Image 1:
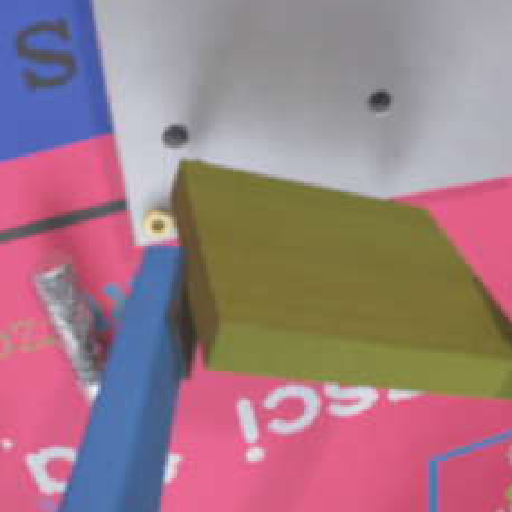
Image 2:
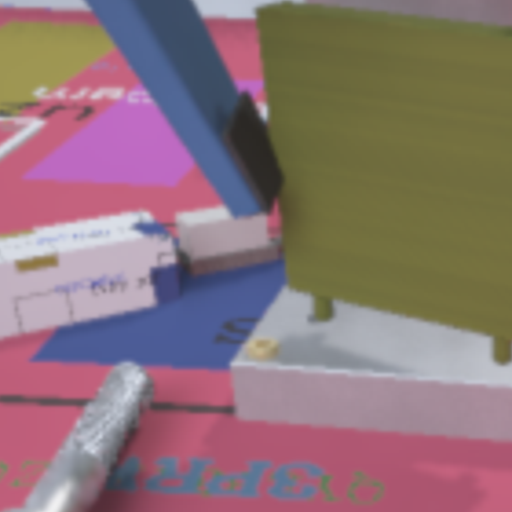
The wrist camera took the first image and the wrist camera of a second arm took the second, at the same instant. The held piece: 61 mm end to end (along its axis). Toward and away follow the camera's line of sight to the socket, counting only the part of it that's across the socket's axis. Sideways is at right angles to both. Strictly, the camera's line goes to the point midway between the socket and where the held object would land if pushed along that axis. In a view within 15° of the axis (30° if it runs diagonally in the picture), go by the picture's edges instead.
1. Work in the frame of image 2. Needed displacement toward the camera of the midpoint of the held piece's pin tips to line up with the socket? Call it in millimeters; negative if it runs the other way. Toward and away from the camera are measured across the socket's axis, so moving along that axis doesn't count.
-15

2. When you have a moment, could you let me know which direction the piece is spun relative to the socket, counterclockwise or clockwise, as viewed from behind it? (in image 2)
Clockwise

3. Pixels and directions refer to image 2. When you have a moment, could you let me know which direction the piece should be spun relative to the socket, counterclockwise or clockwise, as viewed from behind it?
Counterclockwise

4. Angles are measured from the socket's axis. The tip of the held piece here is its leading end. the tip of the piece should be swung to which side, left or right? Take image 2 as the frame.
left

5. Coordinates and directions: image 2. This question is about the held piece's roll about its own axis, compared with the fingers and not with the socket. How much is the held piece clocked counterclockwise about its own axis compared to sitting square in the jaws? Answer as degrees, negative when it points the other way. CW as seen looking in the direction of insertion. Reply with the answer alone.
-20
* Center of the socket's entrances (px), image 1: (280, 118)
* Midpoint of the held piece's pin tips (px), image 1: (296, 186)
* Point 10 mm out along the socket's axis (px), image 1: (292, 137)
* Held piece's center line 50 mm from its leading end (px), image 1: (365, 324)
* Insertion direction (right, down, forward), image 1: [-0.28, -0.53, 0.80]
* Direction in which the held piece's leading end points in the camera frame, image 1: [-0.25, -0.52, 0.82]
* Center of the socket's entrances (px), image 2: (416, 325)
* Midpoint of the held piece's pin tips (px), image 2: (410, 339)
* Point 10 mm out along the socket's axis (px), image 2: (415, 282)
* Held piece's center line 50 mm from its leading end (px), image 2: (396, 85)
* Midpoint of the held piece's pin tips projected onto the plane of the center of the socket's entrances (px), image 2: (411, 355)
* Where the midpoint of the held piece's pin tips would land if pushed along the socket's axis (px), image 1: (291, 179)
